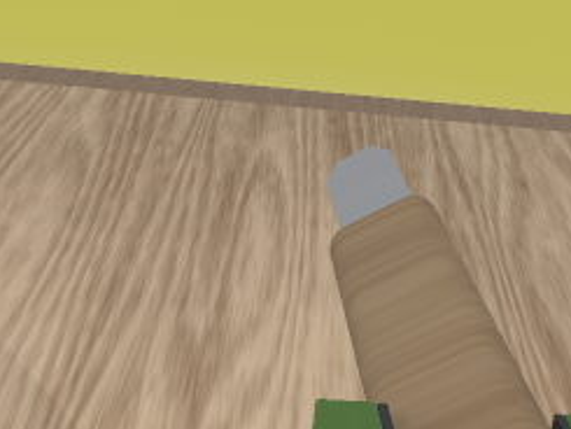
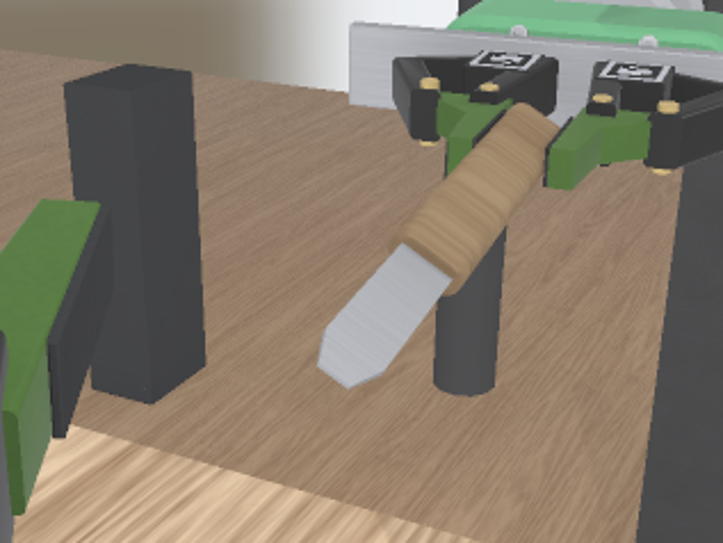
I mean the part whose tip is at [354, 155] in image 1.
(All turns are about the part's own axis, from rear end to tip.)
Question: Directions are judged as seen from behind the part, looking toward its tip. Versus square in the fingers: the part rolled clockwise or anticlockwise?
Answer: Anticlockwise

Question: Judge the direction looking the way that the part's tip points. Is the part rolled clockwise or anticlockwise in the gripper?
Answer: Anticlockwise
